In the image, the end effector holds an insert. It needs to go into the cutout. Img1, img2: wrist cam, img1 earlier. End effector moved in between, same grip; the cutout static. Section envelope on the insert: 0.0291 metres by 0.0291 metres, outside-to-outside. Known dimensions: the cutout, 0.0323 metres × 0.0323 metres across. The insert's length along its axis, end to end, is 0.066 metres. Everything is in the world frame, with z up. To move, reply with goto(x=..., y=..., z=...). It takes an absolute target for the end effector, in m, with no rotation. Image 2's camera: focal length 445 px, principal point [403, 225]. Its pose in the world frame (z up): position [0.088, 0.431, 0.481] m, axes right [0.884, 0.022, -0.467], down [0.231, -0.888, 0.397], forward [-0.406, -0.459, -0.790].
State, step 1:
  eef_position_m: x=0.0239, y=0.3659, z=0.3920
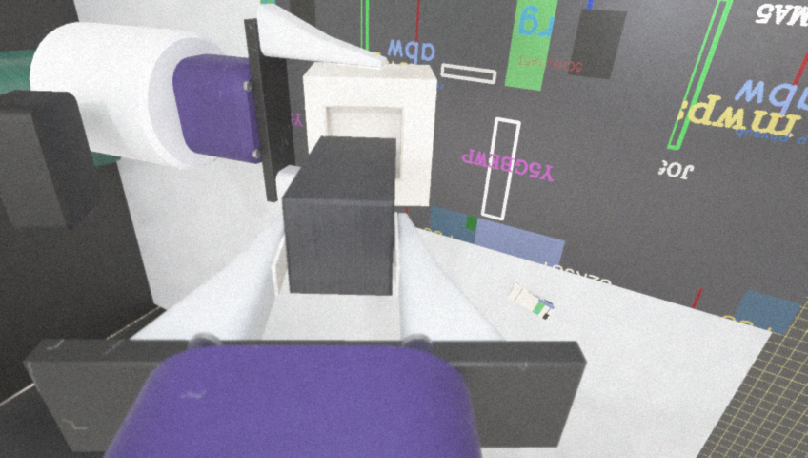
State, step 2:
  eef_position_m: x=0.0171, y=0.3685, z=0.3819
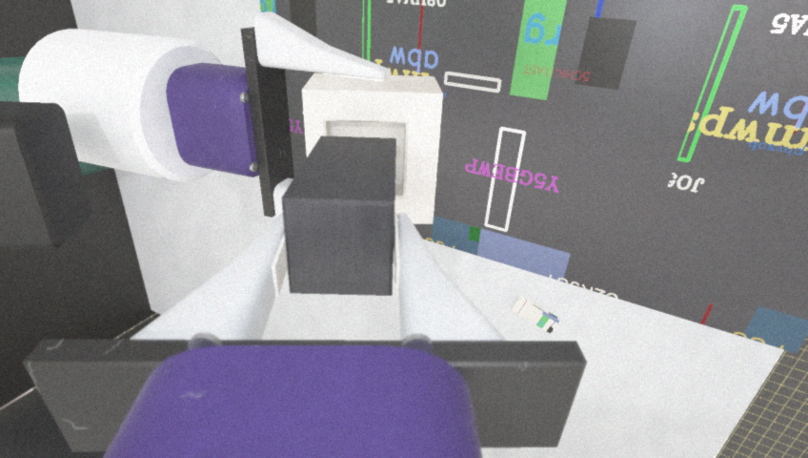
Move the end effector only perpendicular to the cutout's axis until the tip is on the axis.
goto(x=0.0192, y=0.3696, z=0.3807)
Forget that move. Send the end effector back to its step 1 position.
goto(x=0.0239, y=0.3659, z=0.3920)
